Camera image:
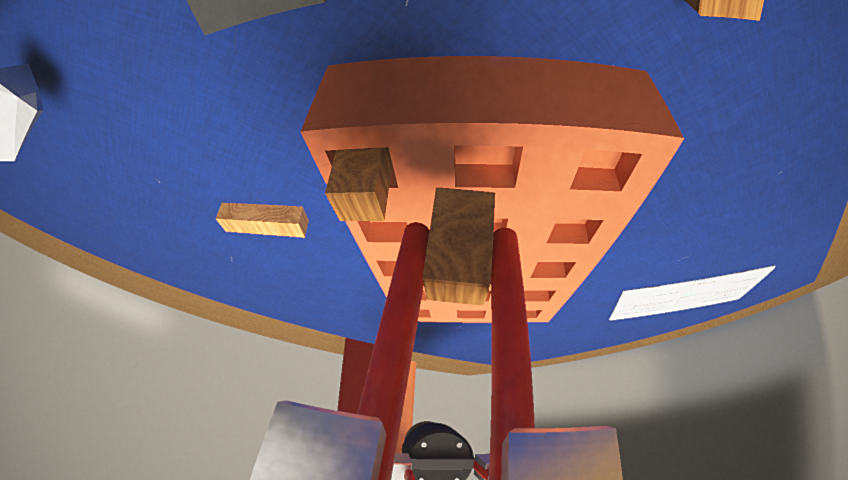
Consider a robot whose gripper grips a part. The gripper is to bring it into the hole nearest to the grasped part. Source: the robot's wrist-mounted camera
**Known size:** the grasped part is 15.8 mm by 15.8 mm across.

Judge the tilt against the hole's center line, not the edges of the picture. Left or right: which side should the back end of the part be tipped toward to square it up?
Right
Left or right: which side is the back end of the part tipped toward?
Left
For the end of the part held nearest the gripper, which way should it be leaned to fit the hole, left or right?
right
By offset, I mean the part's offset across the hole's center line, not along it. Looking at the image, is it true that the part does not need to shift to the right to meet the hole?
No
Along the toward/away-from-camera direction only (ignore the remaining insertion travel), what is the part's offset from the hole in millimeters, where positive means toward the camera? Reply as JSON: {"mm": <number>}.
{"mm": 6.4}
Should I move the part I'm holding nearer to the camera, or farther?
I should move it farther.
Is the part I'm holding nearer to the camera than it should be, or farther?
It's nearer than it should be.
